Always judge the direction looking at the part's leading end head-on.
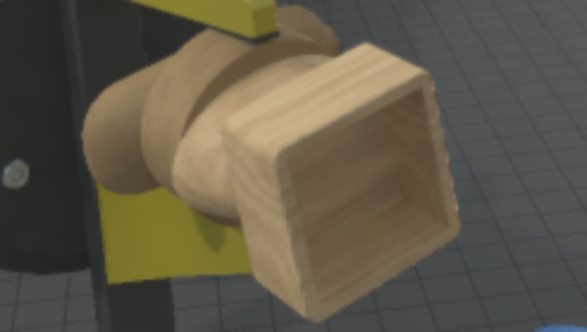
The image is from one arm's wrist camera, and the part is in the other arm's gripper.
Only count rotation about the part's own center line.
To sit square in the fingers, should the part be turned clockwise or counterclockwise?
Clockwise
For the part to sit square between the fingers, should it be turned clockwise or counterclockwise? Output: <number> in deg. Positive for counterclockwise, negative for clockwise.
-10
